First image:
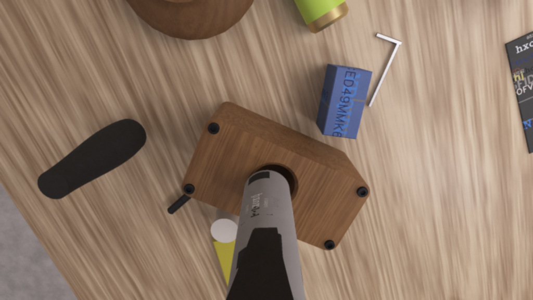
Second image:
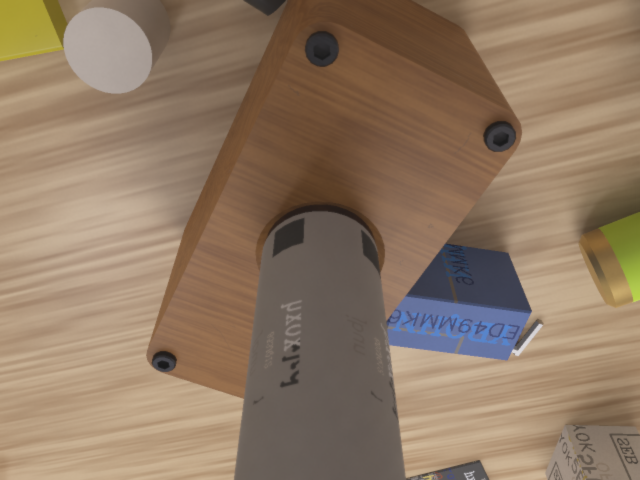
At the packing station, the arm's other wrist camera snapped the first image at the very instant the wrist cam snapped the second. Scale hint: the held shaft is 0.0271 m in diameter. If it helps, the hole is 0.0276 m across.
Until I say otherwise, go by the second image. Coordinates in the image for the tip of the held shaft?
(320, 260)
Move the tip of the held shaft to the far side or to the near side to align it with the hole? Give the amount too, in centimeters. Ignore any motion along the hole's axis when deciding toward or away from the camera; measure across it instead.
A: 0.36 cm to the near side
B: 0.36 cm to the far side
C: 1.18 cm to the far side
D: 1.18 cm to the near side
B
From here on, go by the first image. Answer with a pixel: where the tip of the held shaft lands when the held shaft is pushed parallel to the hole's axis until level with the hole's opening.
(266, 186)
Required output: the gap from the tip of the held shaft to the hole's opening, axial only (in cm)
0.61
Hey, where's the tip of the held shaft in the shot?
(266, 191)
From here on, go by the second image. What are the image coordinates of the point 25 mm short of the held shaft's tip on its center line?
(320, 335)
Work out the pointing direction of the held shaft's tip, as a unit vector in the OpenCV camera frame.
[0.00, -0.58, 0.81]
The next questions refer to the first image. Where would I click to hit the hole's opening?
(272, 186)
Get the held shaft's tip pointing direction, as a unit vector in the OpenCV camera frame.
[0.02, -0.33, 0.94]
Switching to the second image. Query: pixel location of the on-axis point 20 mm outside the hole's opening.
(320, 311)
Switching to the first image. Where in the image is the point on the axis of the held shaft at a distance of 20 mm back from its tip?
(266, 208)
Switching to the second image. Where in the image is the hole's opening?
(320, 256)
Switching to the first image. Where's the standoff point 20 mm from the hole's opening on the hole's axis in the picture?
(273, 202)
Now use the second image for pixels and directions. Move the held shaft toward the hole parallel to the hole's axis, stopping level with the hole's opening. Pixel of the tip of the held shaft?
(320, 244)
